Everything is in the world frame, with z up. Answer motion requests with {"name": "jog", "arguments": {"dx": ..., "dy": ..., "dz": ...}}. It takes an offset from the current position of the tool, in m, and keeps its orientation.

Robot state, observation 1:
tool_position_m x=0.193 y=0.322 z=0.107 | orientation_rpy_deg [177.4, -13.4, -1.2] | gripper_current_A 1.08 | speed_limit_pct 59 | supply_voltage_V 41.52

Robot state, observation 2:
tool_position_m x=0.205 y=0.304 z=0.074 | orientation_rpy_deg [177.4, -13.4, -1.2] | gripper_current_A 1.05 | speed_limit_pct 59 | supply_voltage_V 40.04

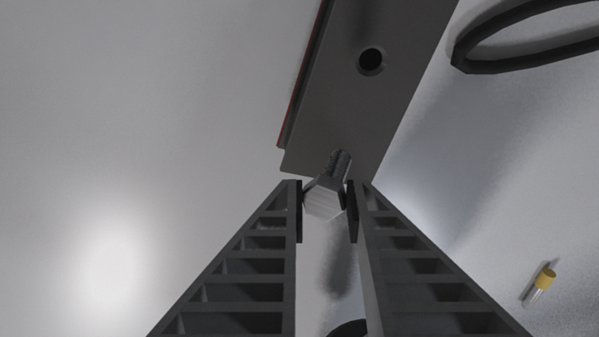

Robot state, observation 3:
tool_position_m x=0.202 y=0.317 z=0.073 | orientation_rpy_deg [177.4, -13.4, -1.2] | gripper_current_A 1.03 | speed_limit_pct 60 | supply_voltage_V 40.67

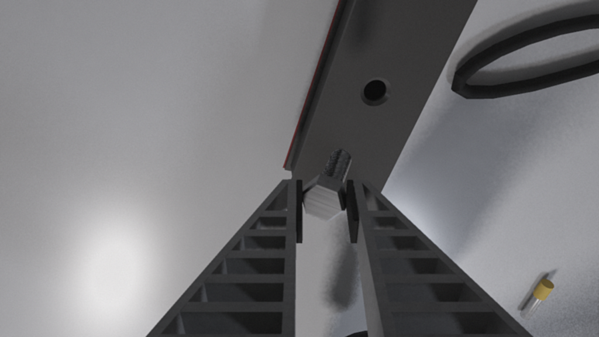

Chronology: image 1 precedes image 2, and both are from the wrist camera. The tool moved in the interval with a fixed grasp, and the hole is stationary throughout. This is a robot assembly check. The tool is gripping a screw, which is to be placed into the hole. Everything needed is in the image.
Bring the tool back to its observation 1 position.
{"name": "jog", "arguments": {"dx": -0.009, "dy": 0.005, "dz": 0.034}}
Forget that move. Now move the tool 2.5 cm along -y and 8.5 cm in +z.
{"name": "jog", "arguments": {"dx": 0.000, "dy": -0.025, "dz": 0.085}}
